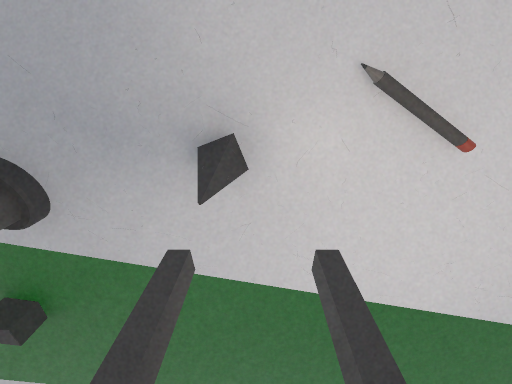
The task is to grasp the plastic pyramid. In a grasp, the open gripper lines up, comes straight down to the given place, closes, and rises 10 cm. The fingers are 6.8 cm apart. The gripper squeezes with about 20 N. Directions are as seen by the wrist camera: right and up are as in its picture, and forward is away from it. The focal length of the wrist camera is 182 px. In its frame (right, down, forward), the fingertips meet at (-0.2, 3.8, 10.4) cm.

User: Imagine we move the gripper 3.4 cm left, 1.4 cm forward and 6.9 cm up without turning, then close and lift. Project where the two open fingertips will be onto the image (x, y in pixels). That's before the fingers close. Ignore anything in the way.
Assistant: (148, 143) and (252, 142)

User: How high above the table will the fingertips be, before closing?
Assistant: 6.6 cm

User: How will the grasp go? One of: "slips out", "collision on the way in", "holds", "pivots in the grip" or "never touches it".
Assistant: never touches it

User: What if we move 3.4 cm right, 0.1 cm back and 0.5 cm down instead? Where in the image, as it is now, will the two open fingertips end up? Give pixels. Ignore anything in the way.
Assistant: (252, 266) and (372, 267)

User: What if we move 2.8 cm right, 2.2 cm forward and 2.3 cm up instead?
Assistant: (244, 212) and (342, 212)

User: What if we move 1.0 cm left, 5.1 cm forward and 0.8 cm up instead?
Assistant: (201, 227) and (281, 227)

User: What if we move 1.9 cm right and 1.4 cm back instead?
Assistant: (221, 267) and (359, 268)
